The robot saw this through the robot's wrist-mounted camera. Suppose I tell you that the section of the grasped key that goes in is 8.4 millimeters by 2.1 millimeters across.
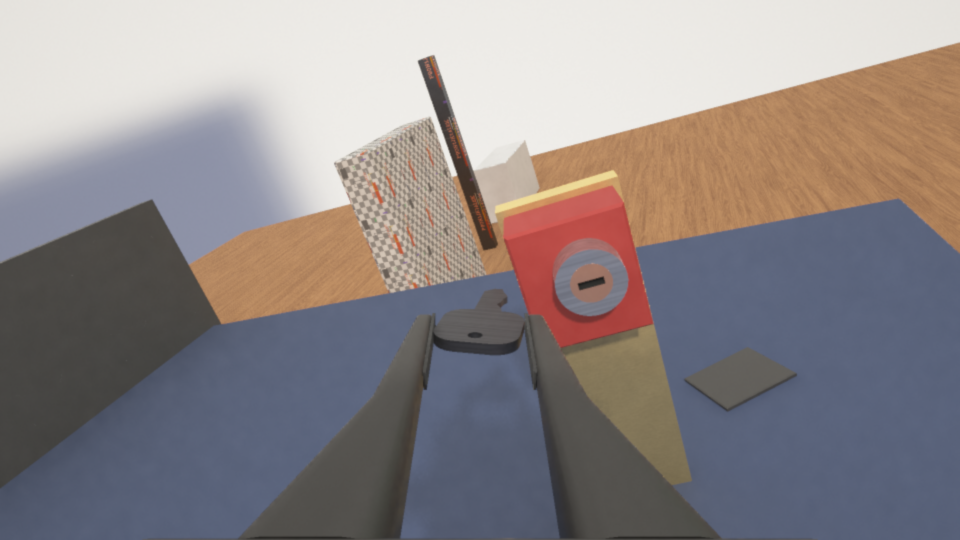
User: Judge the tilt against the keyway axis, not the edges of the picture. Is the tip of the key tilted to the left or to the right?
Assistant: The tip is tilted to the right.

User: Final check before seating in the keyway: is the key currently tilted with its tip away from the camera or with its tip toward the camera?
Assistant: It is tilted with its tip 7° away from the camera.

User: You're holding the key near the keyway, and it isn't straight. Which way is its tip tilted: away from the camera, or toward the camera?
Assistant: away

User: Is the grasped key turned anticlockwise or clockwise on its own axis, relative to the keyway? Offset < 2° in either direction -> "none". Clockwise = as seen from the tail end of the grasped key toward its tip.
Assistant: clockwise

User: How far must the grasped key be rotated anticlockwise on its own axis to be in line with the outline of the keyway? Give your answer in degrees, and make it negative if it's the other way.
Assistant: 18
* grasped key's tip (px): (498,292)
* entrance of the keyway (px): (591,283)
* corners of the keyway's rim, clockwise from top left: (577,283), (603,276), (605,283), (579,290)
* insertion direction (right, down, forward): [0.05, -0.38, 0.92]
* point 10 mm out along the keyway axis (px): (595,295)
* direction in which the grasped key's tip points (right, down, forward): [0.19, -0.29, 0.94]
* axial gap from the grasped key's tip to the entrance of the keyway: 8 mm
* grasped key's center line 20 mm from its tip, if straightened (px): (497,320)
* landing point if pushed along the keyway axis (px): (499,282)
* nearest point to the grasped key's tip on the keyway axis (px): (594,293)
